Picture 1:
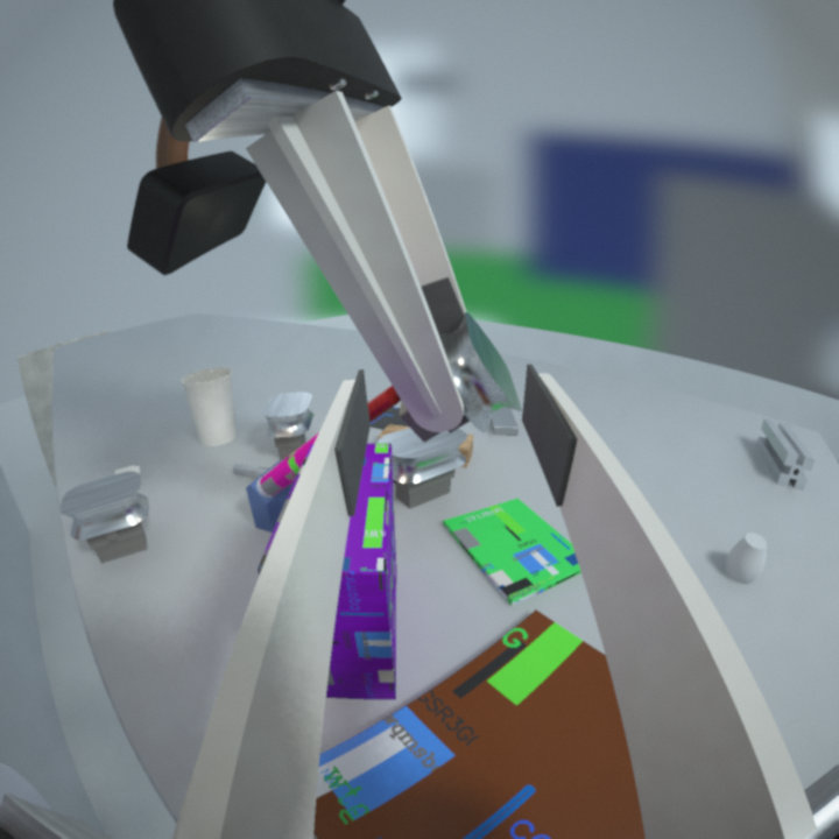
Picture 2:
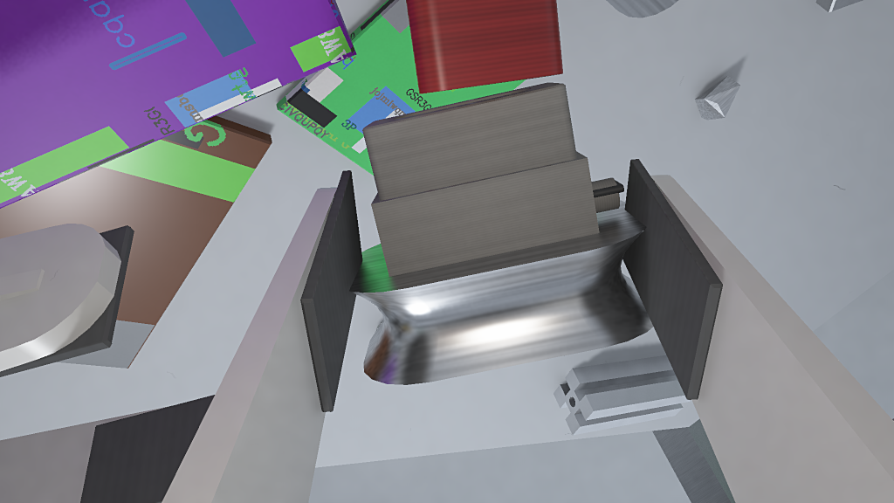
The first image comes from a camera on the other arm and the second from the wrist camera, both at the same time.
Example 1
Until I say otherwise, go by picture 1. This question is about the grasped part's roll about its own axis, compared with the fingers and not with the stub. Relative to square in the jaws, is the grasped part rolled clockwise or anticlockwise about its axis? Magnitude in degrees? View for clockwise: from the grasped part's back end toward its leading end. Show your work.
Across its leading end, its midline runs from (401, 395) to (426, 421)
Square in the fingers, that would run from (401, 395) to (426, 421)
So it's rolled about 0°
Answer: 0°
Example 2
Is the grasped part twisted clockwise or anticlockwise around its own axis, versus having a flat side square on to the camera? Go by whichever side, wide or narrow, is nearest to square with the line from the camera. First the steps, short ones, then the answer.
Across its leading end, its midline runs from (401, 395) to (426, 421)
Square to the camera, that would run from (403, 392) to (424, 425)
So it's rolled about 24° anticlockwise
Answer: Anticlockwise
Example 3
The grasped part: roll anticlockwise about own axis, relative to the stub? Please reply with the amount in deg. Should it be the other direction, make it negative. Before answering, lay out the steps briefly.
Across its leading end, its midline runs from (401, 395) to (426, 421)
Matched to the stub, that would run from (402, 393) to (425, 424)
So it's rolled about 17° anticlockwise
Answer: 17
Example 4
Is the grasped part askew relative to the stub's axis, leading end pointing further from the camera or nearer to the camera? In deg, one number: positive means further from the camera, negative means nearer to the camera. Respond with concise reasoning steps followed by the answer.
If it were straight, the grasped part would be seen about 64° from end-on
It's seen about 69° from end-on
Its back end leans 69 - 64 = 5° further from the camera, so its leading end points nearer to the camera
Answer: -5
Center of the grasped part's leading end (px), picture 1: (414, 408)
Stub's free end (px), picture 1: (398, 391)
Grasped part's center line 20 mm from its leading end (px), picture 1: (451, 384)
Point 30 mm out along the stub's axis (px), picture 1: (452, 353)
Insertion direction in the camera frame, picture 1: [-0.76, 0.48, 0.44]
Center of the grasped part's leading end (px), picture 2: (461, 103)
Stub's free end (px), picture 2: (492, 83)
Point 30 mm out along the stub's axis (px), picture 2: (514, 271)
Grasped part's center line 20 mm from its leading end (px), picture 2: (484, 218)
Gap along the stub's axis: 2.4 mm
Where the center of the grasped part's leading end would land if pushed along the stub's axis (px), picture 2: (459, 89)
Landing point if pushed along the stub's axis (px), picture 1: (410, 411)
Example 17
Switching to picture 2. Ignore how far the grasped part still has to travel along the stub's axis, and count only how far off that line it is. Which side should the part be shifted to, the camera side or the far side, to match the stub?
The camera side, 8.6 mm.
